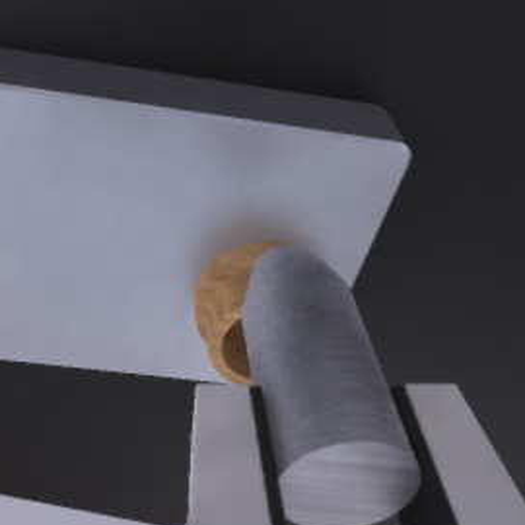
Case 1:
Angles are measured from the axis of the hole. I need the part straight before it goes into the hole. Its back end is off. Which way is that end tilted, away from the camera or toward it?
Toward the camera.

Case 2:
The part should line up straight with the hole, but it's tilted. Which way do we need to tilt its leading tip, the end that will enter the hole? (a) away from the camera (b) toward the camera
b

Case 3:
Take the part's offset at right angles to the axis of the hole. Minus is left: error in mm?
6 mm

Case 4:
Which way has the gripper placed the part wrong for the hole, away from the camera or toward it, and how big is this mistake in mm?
Toward the camera, 25 mm.
